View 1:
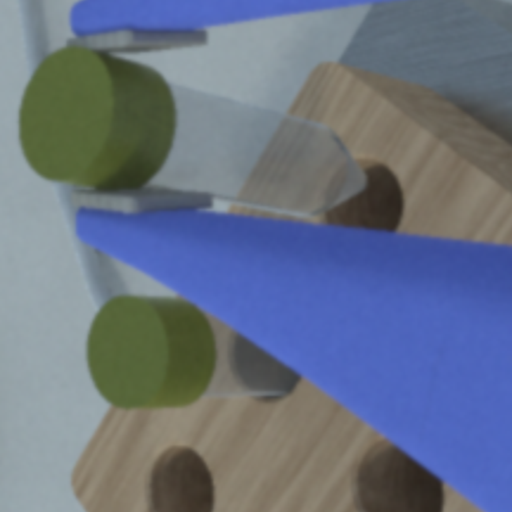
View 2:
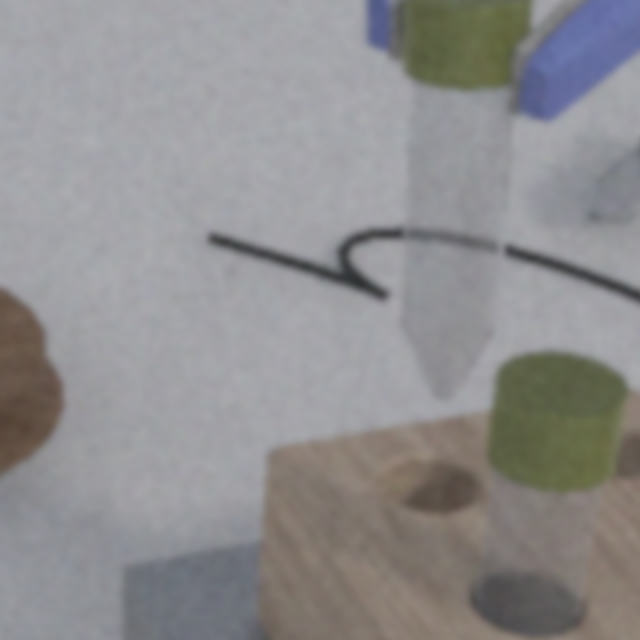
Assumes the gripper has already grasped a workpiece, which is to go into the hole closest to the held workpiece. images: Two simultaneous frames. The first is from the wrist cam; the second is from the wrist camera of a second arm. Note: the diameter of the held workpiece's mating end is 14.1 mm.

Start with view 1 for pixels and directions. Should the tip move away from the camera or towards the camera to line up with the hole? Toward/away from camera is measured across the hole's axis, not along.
away
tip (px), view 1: [356, 181]
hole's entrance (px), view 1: [360, 203]
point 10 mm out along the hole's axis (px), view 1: [324, 198]
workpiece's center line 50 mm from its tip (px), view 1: [131, 128]
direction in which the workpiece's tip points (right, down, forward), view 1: [0.74, 0.21, 0.63]
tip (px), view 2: [444, 395]
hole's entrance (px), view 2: [430, 482]
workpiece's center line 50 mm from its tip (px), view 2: [464, 73]
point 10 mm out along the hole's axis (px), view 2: [437, 425]
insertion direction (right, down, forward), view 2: [-0.02, 0.82, 0.57]
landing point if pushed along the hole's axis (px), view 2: [436, 458]
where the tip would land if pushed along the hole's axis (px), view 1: [396, 187]
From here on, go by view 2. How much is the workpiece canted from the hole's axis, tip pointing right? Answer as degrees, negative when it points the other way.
2.6
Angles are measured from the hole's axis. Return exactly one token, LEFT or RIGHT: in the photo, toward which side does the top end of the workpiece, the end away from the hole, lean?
LEFT
